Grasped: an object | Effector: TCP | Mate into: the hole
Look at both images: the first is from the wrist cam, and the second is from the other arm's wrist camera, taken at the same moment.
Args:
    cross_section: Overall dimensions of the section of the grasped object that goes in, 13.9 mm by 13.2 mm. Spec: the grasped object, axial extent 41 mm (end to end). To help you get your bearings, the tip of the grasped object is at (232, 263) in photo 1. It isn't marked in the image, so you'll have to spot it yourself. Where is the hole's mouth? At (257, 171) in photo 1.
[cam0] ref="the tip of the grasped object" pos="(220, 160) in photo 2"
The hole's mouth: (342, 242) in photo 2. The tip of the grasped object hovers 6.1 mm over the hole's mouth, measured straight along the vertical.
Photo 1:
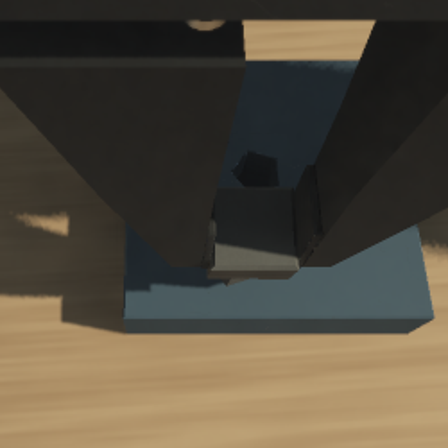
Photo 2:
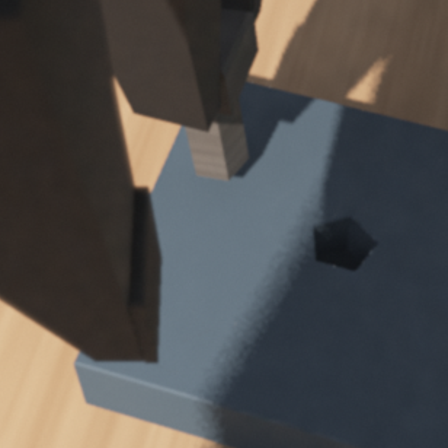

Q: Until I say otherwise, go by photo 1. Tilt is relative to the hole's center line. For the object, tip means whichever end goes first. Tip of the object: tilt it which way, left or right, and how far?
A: 3° to the right
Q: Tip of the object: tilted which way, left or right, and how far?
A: 3° to the left
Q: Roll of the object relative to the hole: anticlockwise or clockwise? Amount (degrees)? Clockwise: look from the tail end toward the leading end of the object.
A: 0°
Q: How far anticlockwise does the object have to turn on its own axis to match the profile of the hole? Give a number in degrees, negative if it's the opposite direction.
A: 0
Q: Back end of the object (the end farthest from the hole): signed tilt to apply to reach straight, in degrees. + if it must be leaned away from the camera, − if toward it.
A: 7°
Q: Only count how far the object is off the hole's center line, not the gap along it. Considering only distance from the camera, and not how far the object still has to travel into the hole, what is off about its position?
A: It is too close to the camera
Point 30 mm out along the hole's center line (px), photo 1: (273, 120)
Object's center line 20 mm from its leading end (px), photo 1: (241, 247)
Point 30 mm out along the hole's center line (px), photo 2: (356, 165)
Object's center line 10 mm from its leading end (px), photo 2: (214, 133)
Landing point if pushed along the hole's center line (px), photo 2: (220, 175)
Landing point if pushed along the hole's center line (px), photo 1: (230, 270)
